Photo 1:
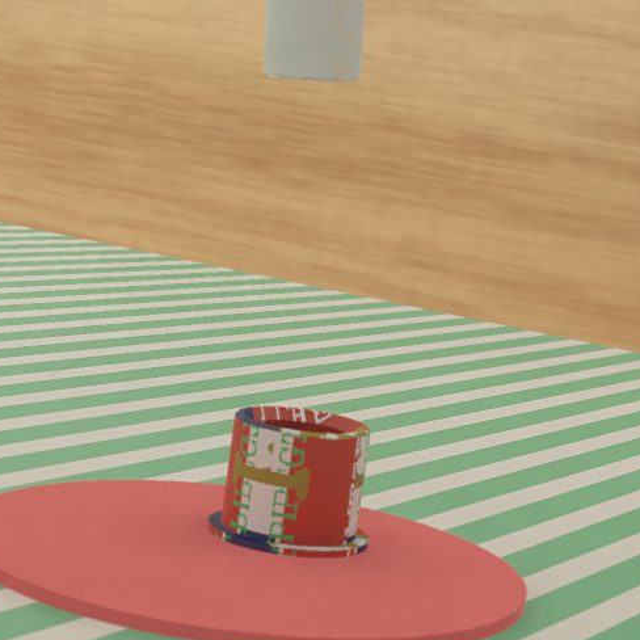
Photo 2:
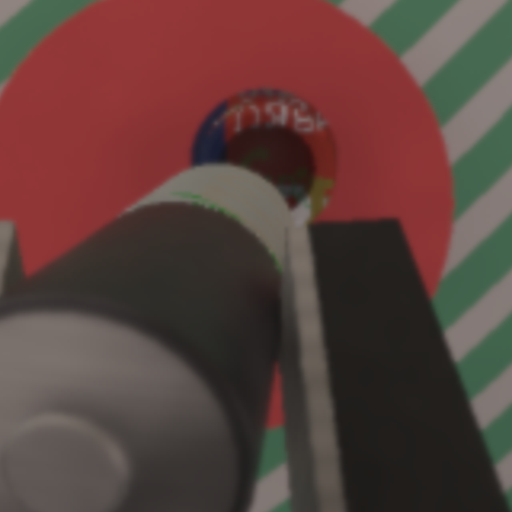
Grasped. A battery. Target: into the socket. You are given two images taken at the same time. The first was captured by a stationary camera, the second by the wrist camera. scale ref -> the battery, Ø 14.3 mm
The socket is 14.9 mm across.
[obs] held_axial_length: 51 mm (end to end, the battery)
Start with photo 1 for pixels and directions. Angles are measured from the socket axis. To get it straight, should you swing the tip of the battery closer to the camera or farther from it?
closer

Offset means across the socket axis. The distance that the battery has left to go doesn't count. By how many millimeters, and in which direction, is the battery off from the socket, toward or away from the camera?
2.7 mm toward the camera

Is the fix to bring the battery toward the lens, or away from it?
Away from the lens, 2.7 mm.

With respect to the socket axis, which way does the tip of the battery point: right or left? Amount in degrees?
Right, 5°

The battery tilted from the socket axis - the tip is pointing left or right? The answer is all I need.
Right
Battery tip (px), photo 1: (312, 78)
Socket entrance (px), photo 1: (303, 420)
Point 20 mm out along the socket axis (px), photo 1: (320, 290)
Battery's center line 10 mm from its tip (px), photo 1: (315, 8)
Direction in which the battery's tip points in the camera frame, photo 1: [-0.06, 0.98, 0.20]
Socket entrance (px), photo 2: (267, 171)
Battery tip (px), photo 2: (218, 238)
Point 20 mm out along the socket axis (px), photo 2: (271, 187)
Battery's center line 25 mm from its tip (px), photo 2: (174, 307)
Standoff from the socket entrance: 51.3 mm
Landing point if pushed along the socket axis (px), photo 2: (227, 177)
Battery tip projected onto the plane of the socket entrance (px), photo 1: (267, 418)

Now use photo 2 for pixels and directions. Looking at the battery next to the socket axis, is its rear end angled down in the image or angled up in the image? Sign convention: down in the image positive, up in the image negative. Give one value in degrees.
0
